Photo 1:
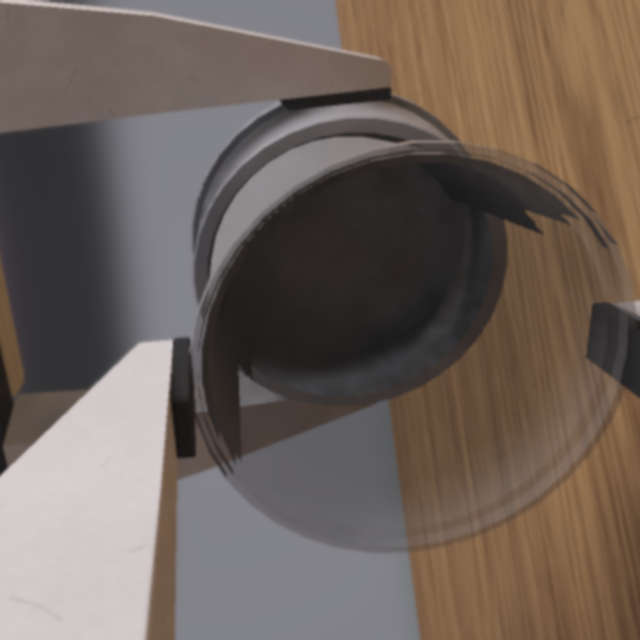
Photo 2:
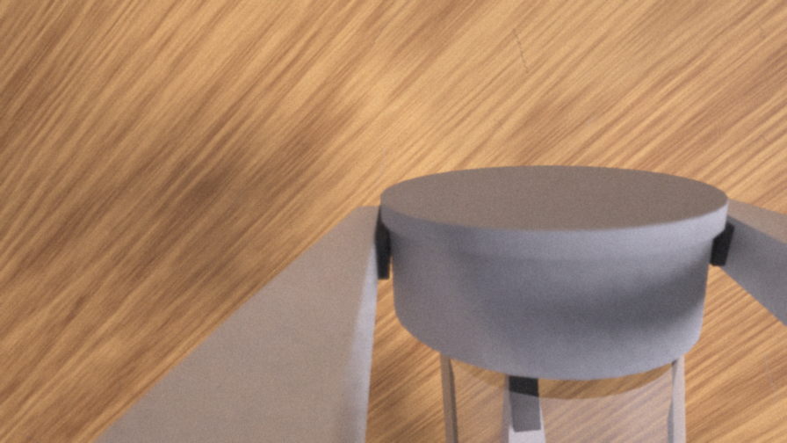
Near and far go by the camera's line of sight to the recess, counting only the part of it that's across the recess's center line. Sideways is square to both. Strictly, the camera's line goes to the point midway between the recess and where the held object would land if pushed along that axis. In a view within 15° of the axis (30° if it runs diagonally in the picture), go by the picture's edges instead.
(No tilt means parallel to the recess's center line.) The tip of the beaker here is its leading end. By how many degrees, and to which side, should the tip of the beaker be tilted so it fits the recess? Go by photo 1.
6° to the right
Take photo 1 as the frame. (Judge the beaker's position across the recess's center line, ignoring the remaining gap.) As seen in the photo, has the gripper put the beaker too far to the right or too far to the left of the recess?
It has put it too far to the left.
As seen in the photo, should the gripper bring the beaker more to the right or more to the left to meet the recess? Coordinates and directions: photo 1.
It should bring it more to the right.
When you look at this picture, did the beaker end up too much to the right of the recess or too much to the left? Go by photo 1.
left
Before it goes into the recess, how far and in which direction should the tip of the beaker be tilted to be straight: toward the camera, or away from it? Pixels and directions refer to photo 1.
4° toward the camera
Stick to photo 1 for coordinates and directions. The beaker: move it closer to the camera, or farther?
Farther
